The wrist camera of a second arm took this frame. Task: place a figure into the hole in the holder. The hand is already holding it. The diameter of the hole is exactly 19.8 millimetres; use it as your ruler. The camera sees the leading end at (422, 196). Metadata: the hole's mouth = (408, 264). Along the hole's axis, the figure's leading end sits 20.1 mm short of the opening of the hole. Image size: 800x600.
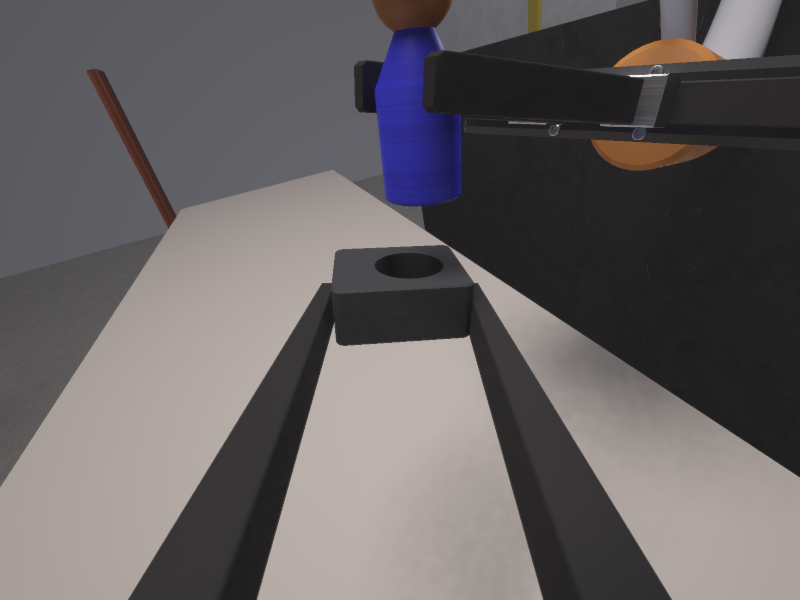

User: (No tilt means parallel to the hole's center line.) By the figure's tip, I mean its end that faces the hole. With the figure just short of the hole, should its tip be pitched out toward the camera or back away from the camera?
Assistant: Out toward the camera

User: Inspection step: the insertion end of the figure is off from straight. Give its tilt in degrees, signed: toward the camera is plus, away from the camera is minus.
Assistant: -2.3°

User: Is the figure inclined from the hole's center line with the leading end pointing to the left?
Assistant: No

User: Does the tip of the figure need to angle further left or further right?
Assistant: Further left

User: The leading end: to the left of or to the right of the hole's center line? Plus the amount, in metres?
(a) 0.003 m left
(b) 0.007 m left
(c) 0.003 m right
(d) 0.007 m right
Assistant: c

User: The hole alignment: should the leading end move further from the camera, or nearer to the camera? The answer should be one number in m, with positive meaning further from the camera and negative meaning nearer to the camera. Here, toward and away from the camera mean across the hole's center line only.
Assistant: 0.003

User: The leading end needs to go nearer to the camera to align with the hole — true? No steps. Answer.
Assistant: No

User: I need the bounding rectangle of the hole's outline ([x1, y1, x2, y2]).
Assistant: [374, 252, 443, 278]

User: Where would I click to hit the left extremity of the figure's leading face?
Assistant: (387, 198)

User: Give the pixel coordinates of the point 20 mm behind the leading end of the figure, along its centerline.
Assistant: (418, 109)

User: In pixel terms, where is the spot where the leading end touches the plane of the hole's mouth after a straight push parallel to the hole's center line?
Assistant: (421, 268)

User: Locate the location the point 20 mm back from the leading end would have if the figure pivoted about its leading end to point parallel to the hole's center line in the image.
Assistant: (424, 108)

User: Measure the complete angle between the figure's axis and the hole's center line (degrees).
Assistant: 4.9
